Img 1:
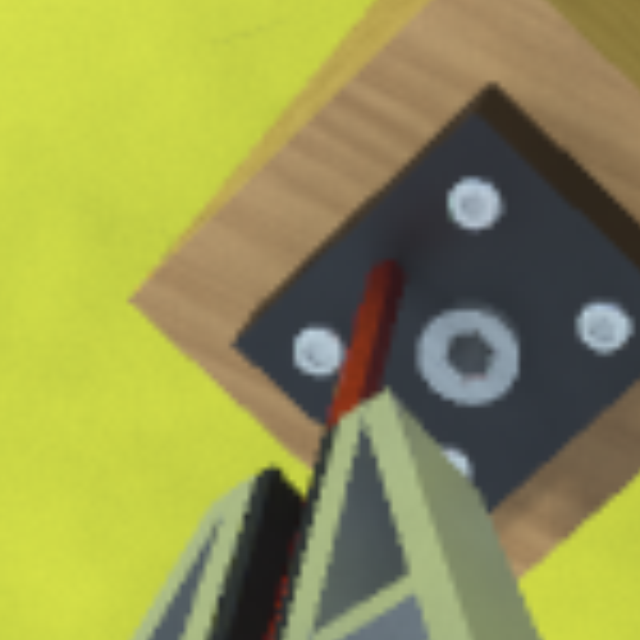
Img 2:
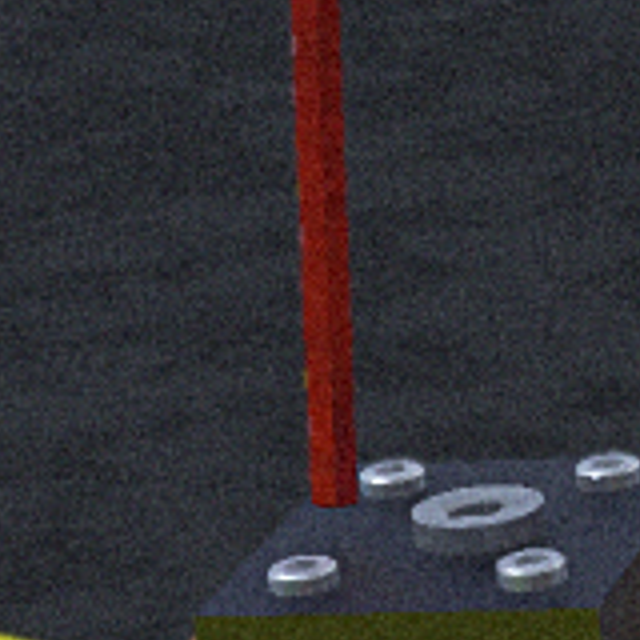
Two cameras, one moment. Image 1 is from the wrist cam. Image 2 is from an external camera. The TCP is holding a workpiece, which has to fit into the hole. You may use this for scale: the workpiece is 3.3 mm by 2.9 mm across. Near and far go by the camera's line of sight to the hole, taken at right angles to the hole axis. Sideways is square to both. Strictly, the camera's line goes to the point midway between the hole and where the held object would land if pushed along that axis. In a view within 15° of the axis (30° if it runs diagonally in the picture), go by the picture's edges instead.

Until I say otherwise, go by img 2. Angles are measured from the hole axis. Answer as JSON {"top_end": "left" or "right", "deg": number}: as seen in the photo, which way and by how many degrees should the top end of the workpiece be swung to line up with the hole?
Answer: {"top_end": "left", "deg": 6}
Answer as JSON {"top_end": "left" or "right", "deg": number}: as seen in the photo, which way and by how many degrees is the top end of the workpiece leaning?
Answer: {"top_end": "right", "deg": 6}
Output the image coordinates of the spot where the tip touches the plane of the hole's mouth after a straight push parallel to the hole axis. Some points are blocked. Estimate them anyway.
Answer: [335, 508]
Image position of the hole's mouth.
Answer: [477, 506]
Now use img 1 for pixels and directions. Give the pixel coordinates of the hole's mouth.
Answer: [468, 357]
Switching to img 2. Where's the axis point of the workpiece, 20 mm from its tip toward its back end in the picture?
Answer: [322, 188]
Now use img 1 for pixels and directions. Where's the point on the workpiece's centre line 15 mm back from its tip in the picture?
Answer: [367, 351]
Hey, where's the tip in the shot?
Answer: [387, 276]
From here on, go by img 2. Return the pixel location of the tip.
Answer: [334, 503]
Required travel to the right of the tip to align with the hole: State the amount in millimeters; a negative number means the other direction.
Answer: 8.9
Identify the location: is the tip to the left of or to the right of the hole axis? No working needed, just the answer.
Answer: left
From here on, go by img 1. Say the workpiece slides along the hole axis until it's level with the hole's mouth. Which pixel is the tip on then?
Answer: [387, 275]
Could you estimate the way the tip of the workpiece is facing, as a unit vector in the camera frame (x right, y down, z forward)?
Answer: [0.02, -0.24, 0.97]
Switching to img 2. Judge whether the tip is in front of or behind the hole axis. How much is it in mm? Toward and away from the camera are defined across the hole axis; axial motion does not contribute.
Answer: 3.5 mm behind
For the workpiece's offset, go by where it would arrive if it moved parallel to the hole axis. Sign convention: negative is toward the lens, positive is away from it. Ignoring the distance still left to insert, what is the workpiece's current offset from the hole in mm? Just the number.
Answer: 3.5
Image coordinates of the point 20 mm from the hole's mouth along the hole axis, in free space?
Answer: [436, 193]
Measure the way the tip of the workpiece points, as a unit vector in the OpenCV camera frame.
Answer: [0.00, 0.93, 0.37]
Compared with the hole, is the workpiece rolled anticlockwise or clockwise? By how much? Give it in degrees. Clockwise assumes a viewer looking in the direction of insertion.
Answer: Can't tell exactly from this view: probably between 14 deg clockwise and 22 deg anticlockwise. I'd look again from closer, or from another side.
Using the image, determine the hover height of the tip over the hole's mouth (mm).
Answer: 0.3
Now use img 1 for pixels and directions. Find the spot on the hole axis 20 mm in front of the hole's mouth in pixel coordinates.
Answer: [420, 467]
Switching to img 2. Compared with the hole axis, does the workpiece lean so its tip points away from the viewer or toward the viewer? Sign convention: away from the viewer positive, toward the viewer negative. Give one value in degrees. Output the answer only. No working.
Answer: -3
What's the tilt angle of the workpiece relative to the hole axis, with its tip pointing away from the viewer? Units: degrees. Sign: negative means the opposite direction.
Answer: -3
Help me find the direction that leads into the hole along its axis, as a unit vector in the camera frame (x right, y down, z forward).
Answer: [0.10, 0.90, 0.43]
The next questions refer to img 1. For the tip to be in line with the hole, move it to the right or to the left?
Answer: right
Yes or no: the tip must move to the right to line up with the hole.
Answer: yes
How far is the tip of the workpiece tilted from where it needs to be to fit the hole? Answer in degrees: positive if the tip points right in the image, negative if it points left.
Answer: -6°
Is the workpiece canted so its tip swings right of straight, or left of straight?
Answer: Left
